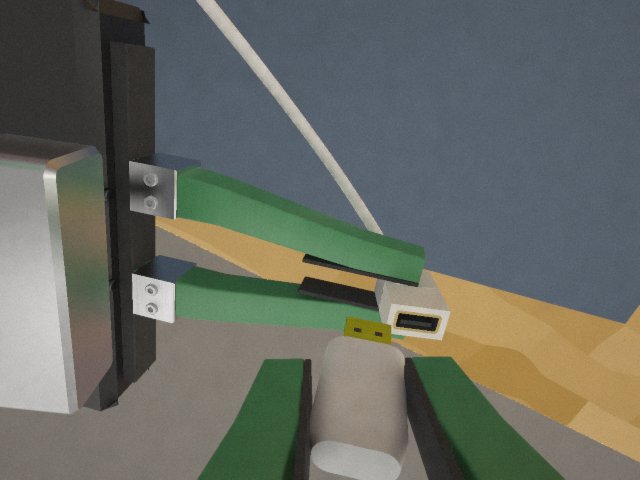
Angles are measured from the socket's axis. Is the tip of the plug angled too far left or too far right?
Too far right

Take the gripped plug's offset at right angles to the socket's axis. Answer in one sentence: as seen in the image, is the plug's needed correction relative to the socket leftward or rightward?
Its needed correction is rightward.

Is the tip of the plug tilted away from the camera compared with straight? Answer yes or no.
yes

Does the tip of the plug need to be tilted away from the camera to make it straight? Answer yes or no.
no

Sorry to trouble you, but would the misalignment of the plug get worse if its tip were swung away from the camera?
Yes

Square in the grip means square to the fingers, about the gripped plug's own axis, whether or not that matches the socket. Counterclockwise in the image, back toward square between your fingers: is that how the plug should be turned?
Yes

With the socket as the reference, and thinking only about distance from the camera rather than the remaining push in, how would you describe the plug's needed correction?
Further from the camera

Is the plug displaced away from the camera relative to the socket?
No

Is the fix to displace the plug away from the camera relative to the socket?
Yes
